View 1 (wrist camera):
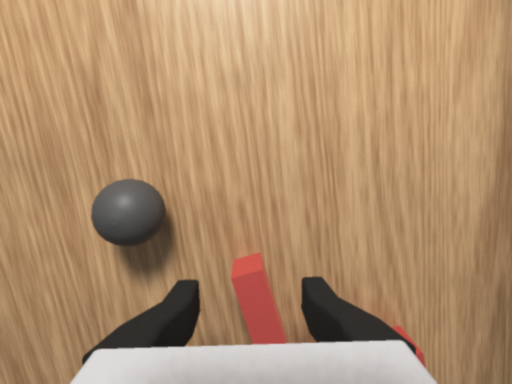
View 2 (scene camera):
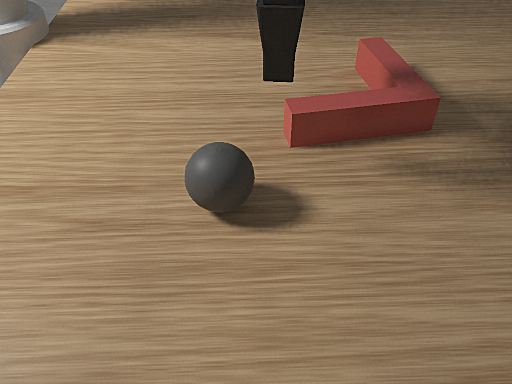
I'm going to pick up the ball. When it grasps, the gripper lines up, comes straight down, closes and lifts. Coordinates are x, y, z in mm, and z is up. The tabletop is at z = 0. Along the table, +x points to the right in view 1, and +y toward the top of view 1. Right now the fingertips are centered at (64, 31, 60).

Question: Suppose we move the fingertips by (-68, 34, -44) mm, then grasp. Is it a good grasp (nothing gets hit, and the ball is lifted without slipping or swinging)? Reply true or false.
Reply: true
